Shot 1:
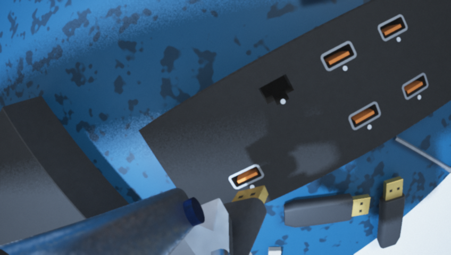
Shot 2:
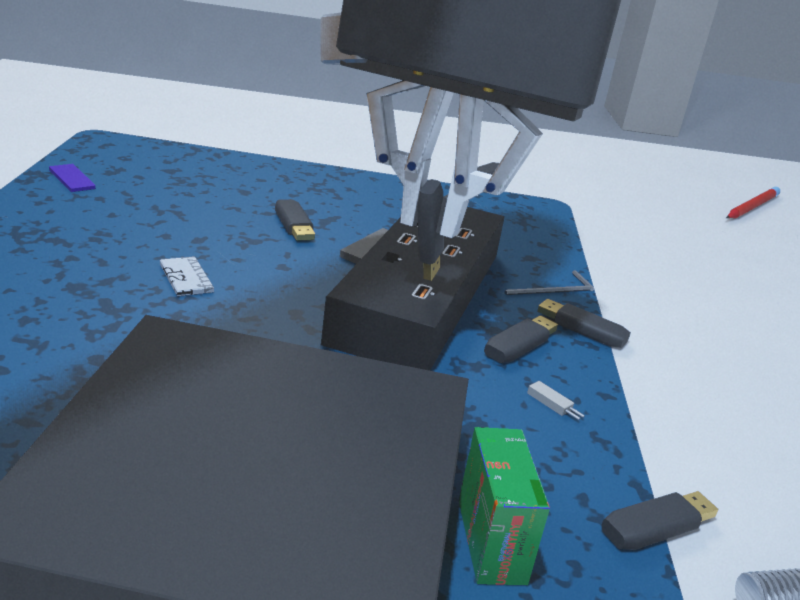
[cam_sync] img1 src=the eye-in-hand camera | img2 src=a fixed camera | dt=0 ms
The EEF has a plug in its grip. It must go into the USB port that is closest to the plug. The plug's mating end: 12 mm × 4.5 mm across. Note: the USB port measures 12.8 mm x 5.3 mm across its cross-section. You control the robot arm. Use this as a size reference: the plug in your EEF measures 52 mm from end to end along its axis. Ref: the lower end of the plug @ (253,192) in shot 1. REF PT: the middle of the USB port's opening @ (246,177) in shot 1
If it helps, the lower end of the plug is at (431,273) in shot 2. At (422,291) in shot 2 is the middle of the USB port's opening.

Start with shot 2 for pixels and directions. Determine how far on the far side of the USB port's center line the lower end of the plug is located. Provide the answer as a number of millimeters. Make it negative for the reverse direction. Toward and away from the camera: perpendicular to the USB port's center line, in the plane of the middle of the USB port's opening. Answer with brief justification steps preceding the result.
Shot 2: tip at (431,273), USB port at (422,291)
Shot 1: tip at (253,192), USB port at (246,177)
Let g be the gap along the axis, d the offset away from shot 2's camera, and s the offset to the right in shot 2
s ≈ 3.3 mm
In shot 2 it looks 10.0 mm out along the axis: 0.89 g + 0.46 d = 10.0
In shot 1 it looks 6.1 mm out along the axis: 0.46 g - 0.63 d + 0.63 s = 6.1
Solving: g = 10.6 mm, d = 1.3 mm
Answer: 1.3

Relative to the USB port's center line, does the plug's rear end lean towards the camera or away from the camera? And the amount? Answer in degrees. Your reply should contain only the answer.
13° towards

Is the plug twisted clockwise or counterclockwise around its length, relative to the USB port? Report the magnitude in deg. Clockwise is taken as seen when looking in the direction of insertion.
5° clockwise
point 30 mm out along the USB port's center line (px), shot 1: (242,217)
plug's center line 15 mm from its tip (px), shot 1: (241,214)
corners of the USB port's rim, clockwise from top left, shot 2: (421,285), (430,287), (423,297), (413,295)
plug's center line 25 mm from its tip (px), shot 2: (431,233)
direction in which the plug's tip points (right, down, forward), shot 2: [0.04, 0.77, 0.64]
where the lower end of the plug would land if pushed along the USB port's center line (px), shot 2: (428,291)
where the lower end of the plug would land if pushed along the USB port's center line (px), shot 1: (253,180)
